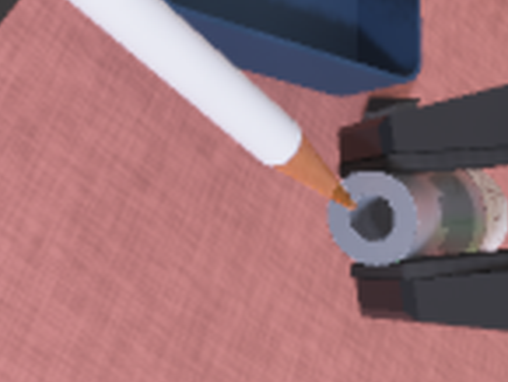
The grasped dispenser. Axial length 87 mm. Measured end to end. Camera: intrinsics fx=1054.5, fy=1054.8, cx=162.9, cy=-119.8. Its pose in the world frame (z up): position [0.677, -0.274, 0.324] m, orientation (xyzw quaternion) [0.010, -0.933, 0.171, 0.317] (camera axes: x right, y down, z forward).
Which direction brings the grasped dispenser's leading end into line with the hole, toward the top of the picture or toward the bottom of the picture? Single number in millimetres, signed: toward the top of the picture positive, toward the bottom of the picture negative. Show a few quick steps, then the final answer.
Tip at [353, 206], hole at [371, 217]
Gap along the axis ≈ 9.7 mm
Pushed straight in, it lands at [367, 206]
Its miss has a component of 11.0 px toward the top of the picture
Scale that way ≈ 7.77 px/mm
Offset = 11.0 / 7.77 = 1.4 mm
Answer: -1.4
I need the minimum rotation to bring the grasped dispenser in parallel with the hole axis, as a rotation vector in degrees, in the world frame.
[-13, -14, 22]
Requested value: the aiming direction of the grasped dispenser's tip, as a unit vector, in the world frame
[-0.87, 0.42, -0.26]
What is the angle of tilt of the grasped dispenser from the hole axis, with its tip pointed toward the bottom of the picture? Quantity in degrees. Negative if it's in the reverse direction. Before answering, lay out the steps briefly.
Tip at [353, 206]
30 mm back along its center line: [224, 94]
If it were straight, that would be at [293, 207]
The difference has a component of 115.7 px toward the top of the picture
At about 9.68 px/mm, that's 115.7 / 9.68 = 12.0 mm
Its tail end leans asin(12.0 / 30) = 24° that way, so its tip points toward the bottom of the picture
Answer: 24
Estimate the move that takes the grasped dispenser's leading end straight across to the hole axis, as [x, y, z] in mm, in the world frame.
[-0.2, 1.5, 0.3]
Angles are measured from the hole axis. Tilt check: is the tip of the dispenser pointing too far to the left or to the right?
right
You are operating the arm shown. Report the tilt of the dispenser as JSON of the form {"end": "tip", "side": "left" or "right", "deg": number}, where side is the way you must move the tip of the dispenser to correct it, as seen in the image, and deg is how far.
{"end": "tip", "side": "left", "deg": 16}
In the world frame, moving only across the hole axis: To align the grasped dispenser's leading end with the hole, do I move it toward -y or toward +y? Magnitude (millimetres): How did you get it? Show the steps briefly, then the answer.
Move to the right ≈ 0.5 mm, along [-0.53, 0.10, 0.84]
Move toward the bottom of the picture ≈ 1.4 mm, along [0.05, 1.00, -0.08]
y: 0.5 × 0.1 + 1.4 × 1.0 = 1.4 mm
Answer: +y, 1.4 mm
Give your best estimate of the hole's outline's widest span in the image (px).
48 px
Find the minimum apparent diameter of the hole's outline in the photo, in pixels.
44 px
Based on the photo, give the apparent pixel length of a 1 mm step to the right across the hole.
7.4
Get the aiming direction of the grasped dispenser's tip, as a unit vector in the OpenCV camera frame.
[0.58, 0.59, 0.56]
